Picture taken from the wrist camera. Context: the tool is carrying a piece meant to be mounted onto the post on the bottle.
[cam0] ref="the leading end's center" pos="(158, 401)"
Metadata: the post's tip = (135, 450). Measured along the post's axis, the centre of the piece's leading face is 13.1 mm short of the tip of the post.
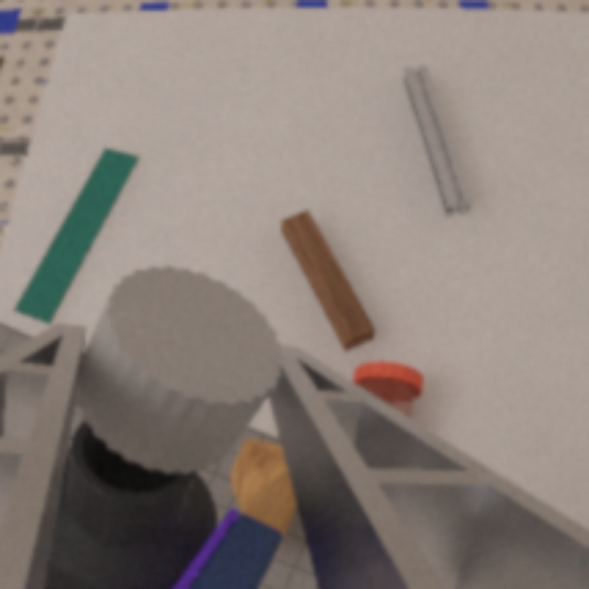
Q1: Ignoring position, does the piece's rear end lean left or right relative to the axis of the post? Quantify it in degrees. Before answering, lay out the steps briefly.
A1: Leading end at (158, 401)
10 mm back along its center line: (178, 365)
If it were straight, that would be at (165, 363)
The difference has a component of 13.0 px right
At about 5.91 px/mm, that's 13.0 / 5.91 = 2.2 mm
Its rear end leans asin(2.2 / 10) = 13° that way, so its leading end points left
Answer: Right, 13°
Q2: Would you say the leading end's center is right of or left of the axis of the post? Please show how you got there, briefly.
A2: Leading end at (158, 401), post at (135, 450)
Gap along the axis ≈ 13.1 mm
Pushed straight on, it lands at (149, 446)
Its miss has a component of 13.3 px right
Scale that way ≈ 5.34 px/mm
Offset = 13.3 / 5.34 = 2.5 mm
Answer: Right
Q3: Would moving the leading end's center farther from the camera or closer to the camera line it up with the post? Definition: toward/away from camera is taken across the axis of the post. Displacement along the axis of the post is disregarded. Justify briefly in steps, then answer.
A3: Leading end at (158, 401), post at (135, 450)
Gap along the axis ≈ 13.1 mm
Pushed straight on, it lands at (149, 446)
Its miss has a component of 5.8 px farther from the camera
Scale that way ≈ 4.11 px/mm
Offset = 5.8 / 4.11 = 1.4 mm
Answer: Closer
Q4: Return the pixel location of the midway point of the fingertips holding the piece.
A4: (176, 353)
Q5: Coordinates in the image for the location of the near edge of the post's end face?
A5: (125, 499)
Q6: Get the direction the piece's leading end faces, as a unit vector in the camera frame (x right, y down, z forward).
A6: [-0.34, 0.78, 0.52]
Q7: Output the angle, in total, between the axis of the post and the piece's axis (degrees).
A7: 13°
